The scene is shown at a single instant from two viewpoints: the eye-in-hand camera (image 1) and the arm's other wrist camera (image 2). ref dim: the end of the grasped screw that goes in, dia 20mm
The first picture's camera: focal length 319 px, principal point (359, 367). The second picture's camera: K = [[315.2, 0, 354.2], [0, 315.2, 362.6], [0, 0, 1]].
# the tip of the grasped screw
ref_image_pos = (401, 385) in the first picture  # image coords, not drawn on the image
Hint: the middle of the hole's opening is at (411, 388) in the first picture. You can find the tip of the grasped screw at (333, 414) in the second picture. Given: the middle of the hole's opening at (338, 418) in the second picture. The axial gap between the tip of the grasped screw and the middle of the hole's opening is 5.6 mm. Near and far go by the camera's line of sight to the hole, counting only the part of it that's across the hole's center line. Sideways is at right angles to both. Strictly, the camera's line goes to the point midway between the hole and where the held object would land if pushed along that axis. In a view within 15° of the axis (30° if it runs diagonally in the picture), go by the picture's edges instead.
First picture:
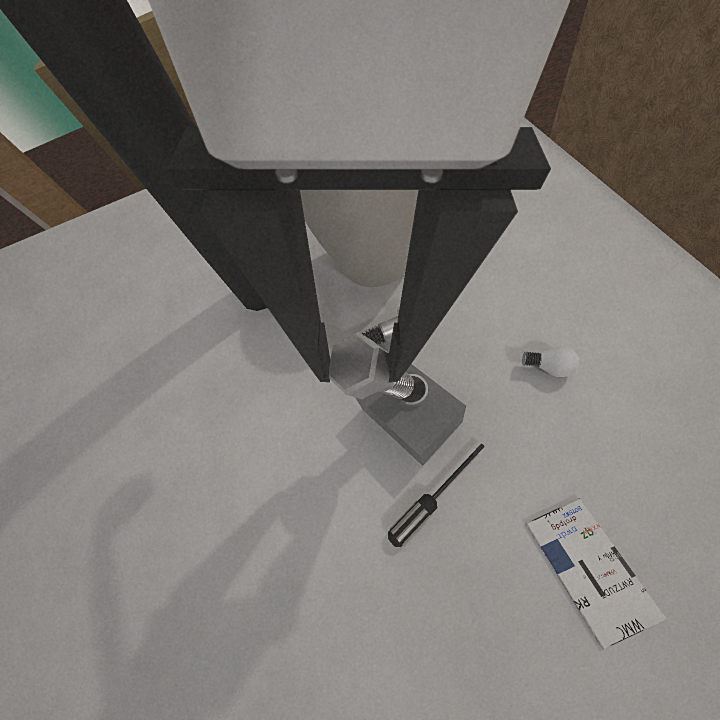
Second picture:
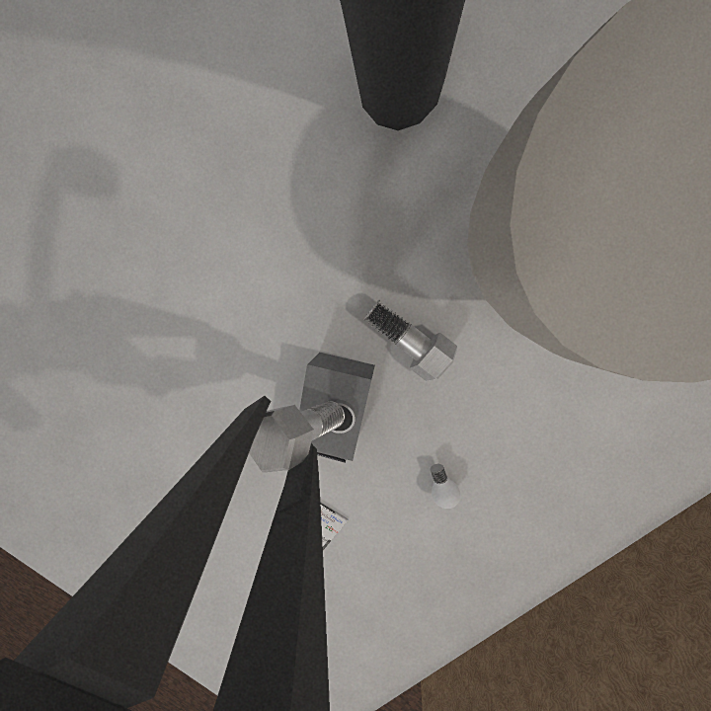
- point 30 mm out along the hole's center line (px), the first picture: (407, 371)
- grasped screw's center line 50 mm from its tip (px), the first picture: (367, 369)
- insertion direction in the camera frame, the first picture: [0.21, 0.45, 0.87]
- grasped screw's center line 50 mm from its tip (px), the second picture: (289, 433)
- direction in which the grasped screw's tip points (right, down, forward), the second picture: [0.44, -0.07, 0.90]
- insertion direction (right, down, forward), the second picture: [0.13, -0.27, 0.96]
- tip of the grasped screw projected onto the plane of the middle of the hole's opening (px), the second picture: (334, 411)
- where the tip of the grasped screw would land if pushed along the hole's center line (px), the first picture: (402, 388)

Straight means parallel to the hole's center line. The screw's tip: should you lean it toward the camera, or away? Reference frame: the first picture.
toward

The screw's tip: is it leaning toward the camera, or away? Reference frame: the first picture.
away

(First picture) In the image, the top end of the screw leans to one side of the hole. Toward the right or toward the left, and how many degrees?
Toward the left, 20.2°

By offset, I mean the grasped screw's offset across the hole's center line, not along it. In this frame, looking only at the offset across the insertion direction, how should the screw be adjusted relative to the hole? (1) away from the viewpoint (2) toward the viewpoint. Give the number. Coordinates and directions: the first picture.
2

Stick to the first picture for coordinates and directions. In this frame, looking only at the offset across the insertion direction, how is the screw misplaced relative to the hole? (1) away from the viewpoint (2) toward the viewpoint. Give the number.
1

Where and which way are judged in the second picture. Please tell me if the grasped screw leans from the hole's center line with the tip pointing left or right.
right
